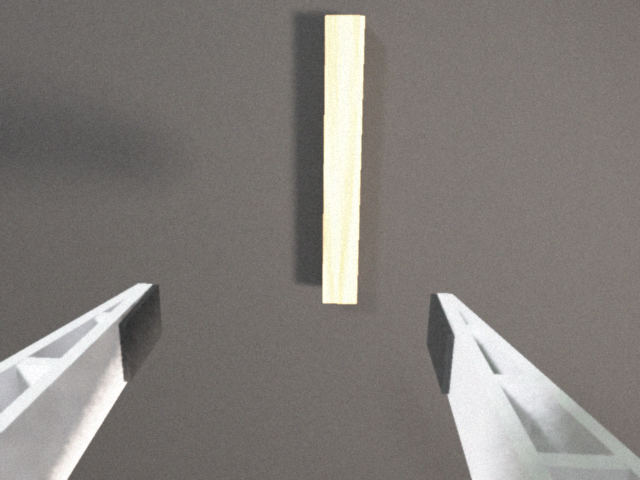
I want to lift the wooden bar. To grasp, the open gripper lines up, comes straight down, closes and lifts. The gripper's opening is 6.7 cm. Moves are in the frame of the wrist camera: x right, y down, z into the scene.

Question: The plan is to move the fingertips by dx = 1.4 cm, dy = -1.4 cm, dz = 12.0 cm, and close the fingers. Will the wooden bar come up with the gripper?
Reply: No

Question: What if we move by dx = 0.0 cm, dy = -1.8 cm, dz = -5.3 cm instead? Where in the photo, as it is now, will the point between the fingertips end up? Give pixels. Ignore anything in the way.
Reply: [278, 241]

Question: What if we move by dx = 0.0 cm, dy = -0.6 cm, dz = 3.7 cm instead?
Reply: [299, 278]
